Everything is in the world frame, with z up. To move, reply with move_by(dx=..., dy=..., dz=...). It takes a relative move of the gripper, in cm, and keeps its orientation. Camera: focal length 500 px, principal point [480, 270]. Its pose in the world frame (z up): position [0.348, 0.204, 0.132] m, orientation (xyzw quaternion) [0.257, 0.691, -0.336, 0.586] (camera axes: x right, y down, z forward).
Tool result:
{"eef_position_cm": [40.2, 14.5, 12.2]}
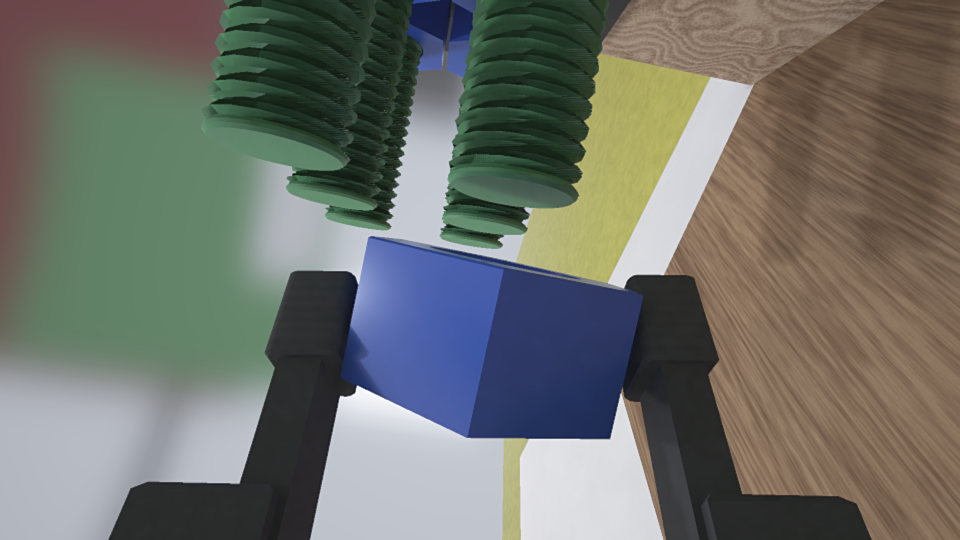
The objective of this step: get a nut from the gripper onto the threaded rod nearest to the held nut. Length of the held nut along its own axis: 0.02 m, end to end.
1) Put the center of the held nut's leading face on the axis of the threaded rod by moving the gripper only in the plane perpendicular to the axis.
move_by(dx=0.5, dy=-0.6, dz=0.0)

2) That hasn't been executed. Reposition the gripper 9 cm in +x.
move_by(dx=9.0, dy=0.0, dz=0.0)
